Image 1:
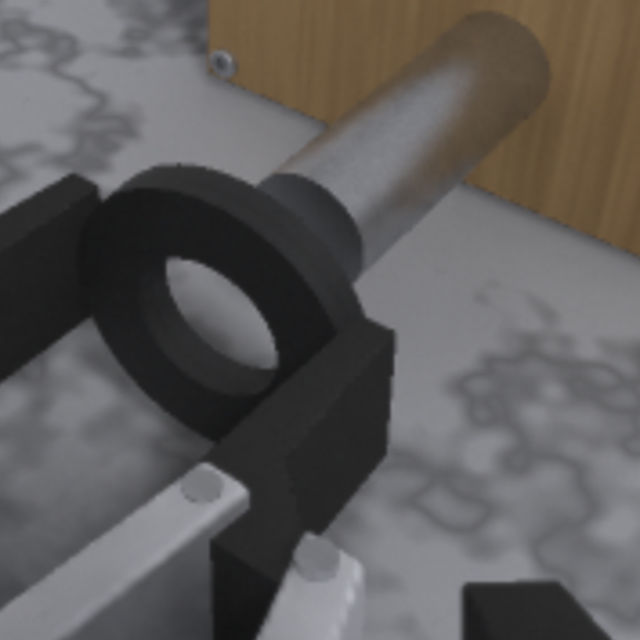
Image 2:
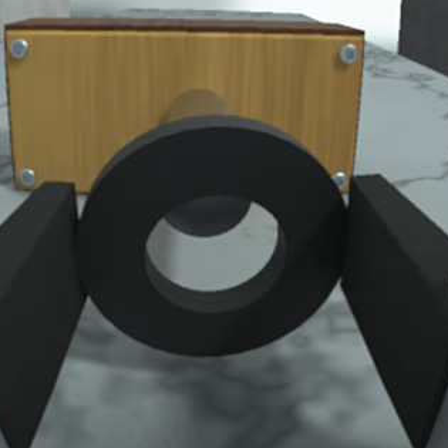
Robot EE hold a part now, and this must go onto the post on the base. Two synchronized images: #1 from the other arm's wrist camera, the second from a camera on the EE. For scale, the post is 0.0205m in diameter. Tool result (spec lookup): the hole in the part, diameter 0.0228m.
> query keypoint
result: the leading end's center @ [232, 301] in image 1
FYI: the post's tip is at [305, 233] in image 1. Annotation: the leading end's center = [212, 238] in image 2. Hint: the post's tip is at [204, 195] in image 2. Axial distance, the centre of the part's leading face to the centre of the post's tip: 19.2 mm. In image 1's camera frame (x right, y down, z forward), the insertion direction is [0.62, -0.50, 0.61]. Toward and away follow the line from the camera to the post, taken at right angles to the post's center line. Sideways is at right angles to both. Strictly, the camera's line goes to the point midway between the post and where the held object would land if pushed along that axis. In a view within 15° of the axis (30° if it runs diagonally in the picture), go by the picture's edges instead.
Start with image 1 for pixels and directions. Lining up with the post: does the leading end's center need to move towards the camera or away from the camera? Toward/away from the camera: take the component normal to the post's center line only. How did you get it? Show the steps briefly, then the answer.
Image 1: leading end at [232, 301], post at [305, 233]
Image 2: leading end at [212, 238], post at [204, 195]
Let g be the gap along the axis, d the offset away from image 1's camera, and s the offset downward in image 1
s ≈ 0.4 mm
In image 1 it looks 13.9 mm out along the axis: 0.76 g + 0.65 d = 13.9
In image 2 it looks 0.9 mm across the axis (right is positive): -0.61 d + 0.79 s = 0.9
Solving: g = 19.1 mm, d = -1.0 mm
Answer: away
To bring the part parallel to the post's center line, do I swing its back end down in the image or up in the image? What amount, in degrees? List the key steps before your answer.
Leading end at [232, 301]
10 mm back along its center line: [191, 343]
If it were straight, that would be at [188, 341]
The difference has a component of 3.9 px down in the image
At about 7.42 px/mm, that's 3.9 / 7.42 = 0.5 mm
Its back end leans asin(0.5 / 10) = 3° that way, so its leading end points up in the image
Answer: 3 deg up
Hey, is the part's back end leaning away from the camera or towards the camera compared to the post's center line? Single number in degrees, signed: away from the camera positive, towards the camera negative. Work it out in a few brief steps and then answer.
Leading end at [232, 301]
10 mm back along its center line: [191, 343]
If it were straight, that would be at [188, 341]
The difference has a component of 0.8 px towards the camera
At about 4.17 px/mm, that's 0.8 / 4.17 = 0.2 mm
Its back end leans asin(0.2 / 10) = 1° that way, so its leading end points away from the camera
Answer: -1
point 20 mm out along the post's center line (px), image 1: [224, 305]
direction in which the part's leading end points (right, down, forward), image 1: [0.57, -0.53, 0.62]
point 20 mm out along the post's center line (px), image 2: [207, 243]
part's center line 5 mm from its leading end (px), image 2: [215, 253]
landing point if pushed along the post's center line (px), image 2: [208, 193]
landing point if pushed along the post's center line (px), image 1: [310, 233]
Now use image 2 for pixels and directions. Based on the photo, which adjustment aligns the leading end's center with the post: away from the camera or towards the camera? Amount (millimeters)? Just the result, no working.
0.4 mm away
